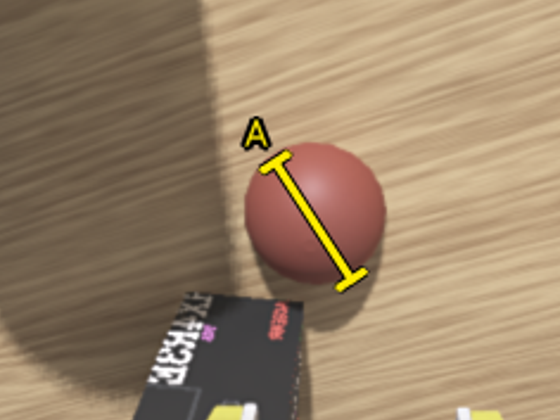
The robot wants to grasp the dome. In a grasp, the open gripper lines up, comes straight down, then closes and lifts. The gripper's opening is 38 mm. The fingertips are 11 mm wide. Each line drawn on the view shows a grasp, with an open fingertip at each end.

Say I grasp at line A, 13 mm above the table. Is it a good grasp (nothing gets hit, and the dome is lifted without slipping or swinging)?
No
